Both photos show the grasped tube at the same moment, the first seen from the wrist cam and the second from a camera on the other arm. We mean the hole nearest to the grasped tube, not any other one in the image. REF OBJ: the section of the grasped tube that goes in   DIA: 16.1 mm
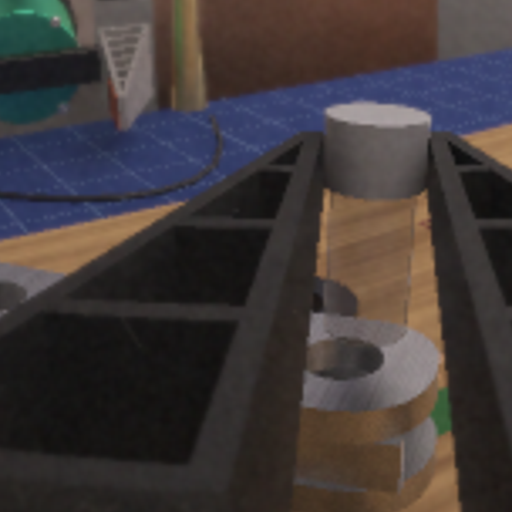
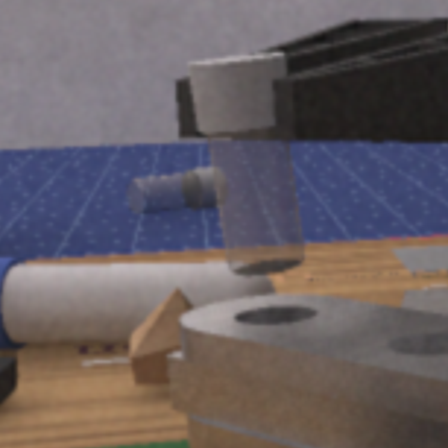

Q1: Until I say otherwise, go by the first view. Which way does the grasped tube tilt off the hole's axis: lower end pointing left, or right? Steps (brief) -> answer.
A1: Lower end at [364, 332]
30 mm back along its center line: [373, 186]
If it were straight, that would be at [364, 189]
The difference has a component of 9.7 px right
At about 5.41 px/mm, that's 9.7 / 5.41 = 1.8 mm
Its tail end leans asin(1.8 / 30) = 3° that way, so its lower end points left
Answer: left

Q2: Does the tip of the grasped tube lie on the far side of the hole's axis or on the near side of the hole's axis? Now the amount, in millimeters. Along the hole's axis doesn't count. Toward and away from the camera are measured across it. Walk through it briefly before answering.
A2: The first view: lower end at [364, 332], hole at [341, 358]
The second view: lower end at [267, 267], hole at [275, 315]
Let g be the gap along the axis, d the offset away from the first view's camera, and s the offset to the right in the first view
s ≈ 4.6 mm
In the first view it looks 5.1 mm out along the axis: 0.86 g + 0.51 d - 0.01 s = 5.1
In the second view it looks 10.2 mm out along the axis: 0.98 g - 0.19 d + 0.12 s = 10.2
Solving: g = 8.9 mm, d = -4.9 mm
Answer: 4.9 mm to the near side

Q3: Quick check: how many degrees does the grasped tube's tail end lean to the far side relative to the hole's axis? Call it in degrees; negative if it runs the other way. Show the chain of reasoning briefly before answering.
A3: If it were straight, the grasped tube would be seen about 61° from end-on
It's seen about 65° from end-on
Its tail end leans 65 - 61 = 4° to the far side, so its lower end points to the near side
Answer: +4
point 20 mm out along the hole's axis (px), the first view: [340, 270]
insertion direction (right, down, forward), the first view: [0.00, 0.98, 0.20]
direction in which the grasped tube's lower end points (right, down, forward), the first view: [-0.06, 0.99, 0.13]
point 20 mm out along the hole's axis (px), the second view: [270, 219]
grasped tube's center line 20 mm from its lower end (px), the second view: [253, 174]
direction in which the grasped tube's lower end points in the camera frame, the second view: [0.10, 0.97, 0.24]
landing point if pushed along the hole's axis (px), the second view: [270, 308]
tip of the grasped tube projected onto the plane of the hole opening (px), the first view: [365, 370]

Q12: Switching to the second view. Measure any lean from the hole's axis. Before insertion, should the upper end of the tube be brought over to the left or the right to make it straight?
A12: right
